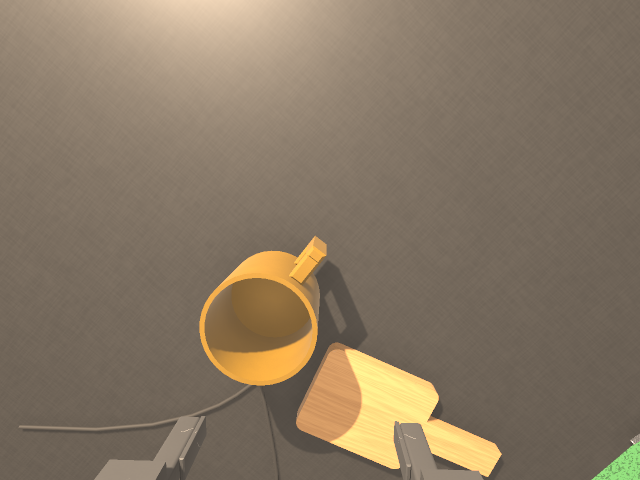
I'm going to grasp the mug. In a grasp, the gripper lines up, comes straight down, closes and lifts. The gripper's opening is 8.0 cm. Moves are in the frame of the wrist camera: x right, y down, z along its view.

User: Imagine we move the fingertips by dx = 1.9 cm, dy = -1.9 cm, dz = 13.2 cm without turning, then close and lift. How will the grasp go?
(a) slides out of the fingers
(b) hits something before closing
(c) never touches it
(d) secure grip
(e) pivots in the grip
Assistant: d

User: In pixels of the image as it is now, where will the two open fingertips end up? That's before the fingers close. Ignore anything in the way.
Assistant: [280, 319] and [385, 321]
